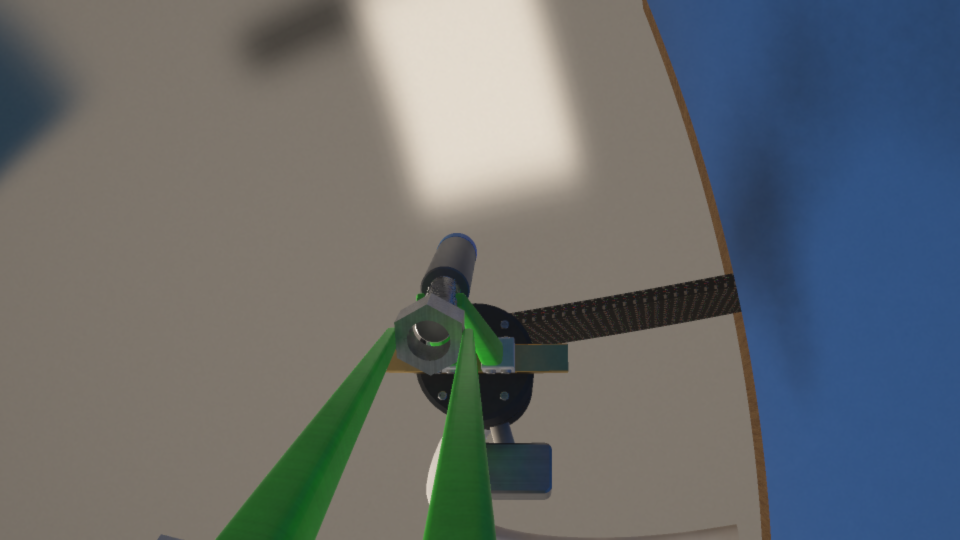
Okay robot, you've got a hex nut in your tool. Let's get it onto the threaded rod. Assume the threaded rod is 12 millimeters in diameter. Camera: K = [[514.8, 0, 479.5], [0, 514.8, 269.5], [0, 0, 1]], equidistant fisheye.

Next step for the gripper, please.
It's lined up and straight, so guide it straight on.
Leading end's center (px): (433, 327)
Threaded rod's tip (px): (433, 325)
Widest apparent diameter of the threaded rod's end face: 38 px
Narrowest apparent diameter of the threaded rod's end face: 34 px
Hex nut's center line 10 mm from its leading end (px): (428, 340)
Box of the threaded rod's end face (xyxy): [414, 308, 452, 343]
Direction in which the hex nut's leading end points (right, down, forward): [0.04, -0.28, 0.96]

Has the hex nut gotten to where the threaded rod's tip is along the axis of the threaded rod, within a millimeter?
Yes
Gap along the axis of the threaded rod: 1 mm
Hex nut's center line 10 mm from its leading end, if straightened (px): (428, 341)
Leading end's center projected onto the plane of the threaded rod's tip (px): (433, 326)
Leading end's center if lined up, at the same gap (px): (433, 326)
